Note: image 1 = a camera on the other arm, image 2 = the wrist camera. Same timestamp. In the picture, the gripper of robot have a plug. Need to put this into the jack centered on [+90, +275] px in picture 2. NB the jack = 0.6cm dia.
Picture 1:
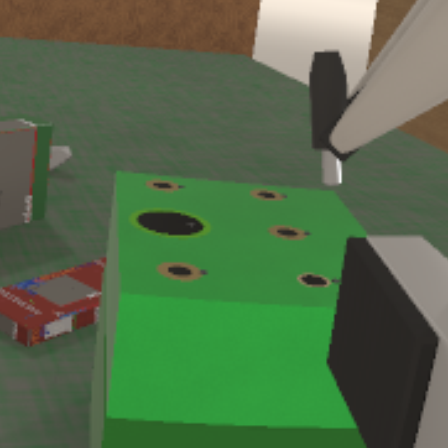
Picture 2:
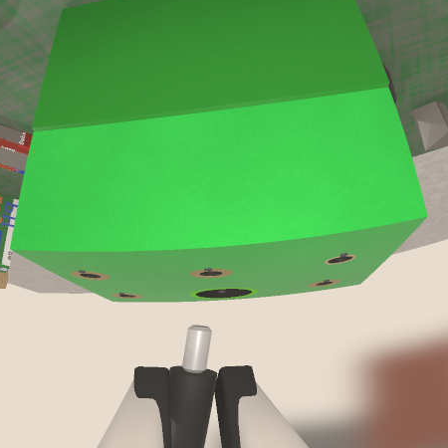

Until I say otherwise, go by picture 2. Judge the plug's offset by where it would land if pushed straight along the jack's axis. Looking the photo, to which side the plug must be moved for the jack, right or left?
Left
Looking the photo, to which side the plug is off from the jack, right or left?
Right
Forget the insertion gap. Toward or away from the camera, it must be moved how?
Away from the camera
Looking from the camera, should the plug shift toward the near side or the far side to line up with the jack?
Far side
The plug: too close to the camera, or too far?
Too close
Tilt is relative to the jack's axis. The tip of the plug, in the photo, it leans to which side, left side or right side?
right
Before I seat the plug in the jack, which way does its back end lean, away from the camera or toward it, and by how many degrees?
Away from the camera, by 12 degrees.
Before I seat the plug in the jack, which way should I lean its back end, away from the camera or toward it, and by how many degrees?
Toward the camera, by 12 degrees.
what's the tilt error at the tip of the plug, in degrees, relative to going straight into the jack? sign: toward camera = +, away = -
+12°
